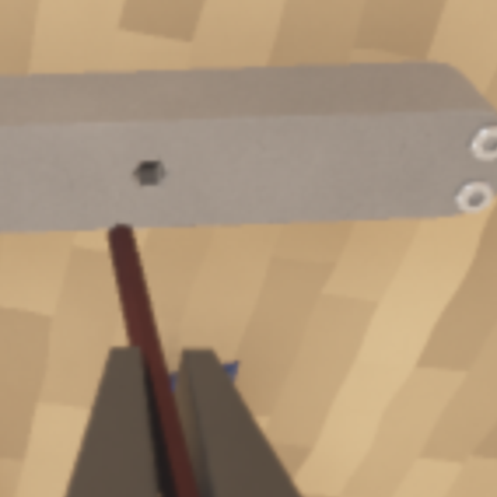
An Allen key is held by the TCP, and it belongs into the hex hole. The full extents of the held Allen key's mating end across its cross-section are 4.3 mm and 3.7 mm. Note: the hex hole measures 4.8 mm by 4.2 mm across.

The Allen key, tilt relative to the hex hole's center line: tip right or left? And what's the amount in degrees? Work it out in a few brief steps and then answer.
Tip at [120, 234]
30 mm back along its center line: [156, 392]
If it were straight, that would be at [143, 392]
The difference has a component of 12.6 px right
At about 9.32 px/mm, that's 12.6 / 9.32 = 1.4 mm
Its back end leans asin(1.4 / 30) = 3° that way, so its tip points left
Answer: left, 3 deg

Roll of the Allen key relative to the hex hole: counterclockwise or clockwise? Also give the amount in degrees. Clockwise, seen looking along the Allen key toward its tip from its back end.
Unclear from this view: somewhere between 39 deg clockwise and 7 deg clockwise. I'd look again from closer, or from another side.

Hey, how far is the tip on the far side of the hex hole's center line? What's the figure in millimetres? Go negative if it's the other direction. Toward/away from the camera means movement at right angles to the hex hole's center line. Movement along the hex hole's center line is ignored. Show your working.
Tip at [120, 234], hex hole at [150, 175]
Gap along the axis ≈ 8.1 mm
Pushed straight in, it lands at [115, 202]
Its miss has a component of 20.7 px to the far side
Scale that way ≈ 5.99 px/mm
Offset = 20.7 / 5.99 = 3.5 mm
Answer: 3.5

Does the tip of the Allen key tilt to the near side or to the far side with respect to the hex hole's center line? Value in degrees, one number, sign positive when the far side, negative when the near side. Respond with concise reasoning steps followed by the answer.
If it were straight, the Allen key would be seen about 35° from end-on
It's seen about 35° from end-on
Its back end leans 35 - 35 = 0°
Answer: 0
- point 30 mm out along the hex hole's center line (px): [180, 311]
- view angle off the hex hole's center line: 31 deg
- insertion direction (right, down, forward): [-0.03, -0.57, 0.82]
